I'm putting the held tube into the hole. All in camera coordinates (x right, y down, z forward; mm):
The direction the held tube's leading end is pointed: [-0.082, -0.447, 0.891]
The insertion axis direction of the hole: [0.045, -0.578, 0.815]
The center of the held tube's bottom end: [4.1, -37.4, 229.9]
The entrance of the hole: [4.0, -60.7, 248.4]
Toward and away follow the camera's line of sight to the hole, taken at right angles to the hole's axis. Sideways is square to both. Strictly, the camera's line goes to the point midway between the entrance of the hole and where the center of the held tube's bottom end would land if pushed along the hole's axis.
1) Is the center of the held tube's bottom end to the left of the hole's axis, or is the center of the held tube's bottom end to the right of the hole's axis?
right
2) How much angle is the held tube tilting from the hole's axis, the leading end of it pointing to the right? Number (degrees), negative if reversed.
-6.7
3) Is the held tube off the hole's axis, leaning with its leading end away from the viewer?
yes
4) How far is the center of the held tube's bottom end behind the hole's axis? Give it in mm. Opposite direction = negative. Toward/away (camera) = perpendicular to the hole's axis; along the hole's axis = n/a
8
